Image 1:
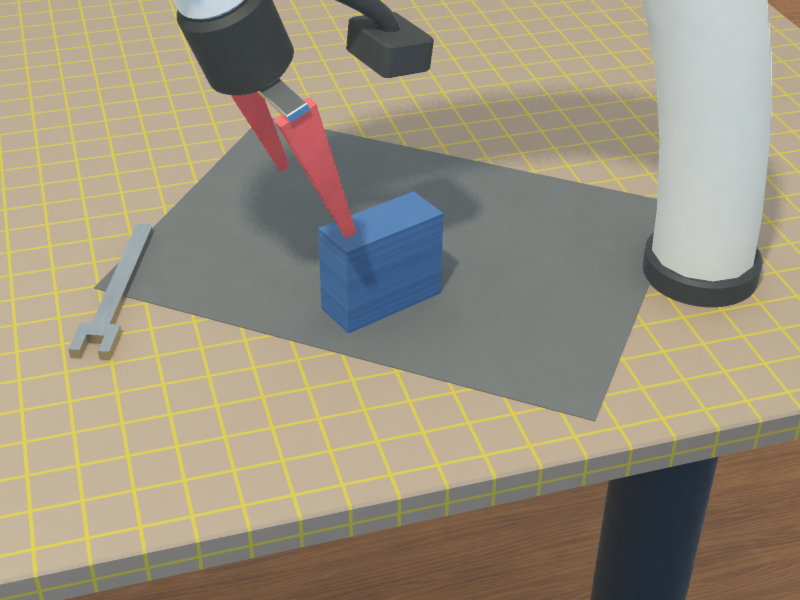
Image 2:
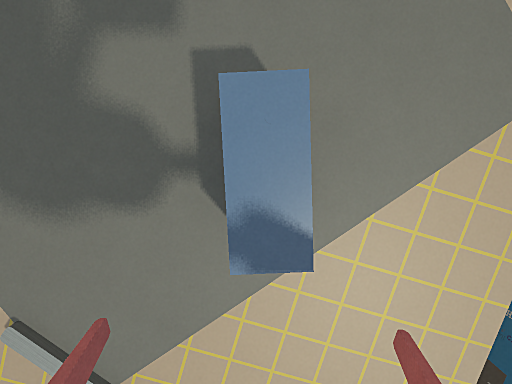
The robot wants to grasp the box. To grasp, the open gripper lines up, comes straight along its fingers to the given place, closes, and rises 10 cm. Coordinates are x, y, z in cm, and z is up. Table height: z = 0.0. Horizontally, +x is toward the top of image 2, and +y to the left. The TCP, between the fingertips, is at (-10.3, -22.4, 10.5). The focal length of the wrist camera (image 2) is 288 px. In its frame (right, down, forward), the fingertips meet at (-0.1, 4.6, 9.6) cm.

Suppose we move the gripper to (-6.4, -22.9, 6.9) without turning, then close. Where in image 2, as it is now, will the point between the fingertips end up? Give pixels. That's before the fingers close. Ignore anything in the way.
(264, 198)

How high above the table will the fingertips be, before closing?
6.9 cm

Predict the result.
It's held firmly, and lifts cleanly.
